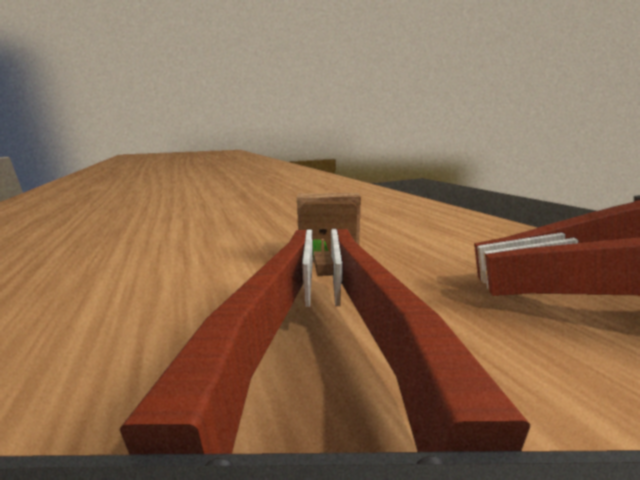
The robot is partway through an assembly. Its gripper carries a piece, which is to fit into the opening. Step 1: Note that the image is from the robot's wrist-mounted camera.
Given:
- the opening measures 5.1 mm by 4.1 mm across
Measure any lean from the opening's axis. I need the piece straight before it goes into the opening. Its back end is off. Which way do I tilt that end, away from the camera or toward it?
Away from the camera.

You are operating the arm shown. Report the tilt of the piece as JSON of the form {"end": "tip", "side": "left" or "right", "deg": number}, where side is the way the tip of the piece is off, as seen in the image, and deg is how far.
{"end": "tip", "side": "left", "deg": 6}

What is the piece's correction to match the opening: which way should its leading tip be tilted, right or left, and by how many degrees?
Right, 6 degrees

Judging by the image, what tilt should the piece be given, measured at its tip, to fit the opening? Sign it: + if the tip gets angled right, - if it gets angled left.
6°

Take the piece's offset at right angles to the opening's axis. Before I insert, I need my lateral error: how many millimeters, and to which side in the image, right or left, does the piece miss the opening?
3.8 mm, left

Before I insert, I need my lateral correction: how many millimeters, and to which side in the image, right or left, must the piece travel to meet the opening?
3.8 mm, right
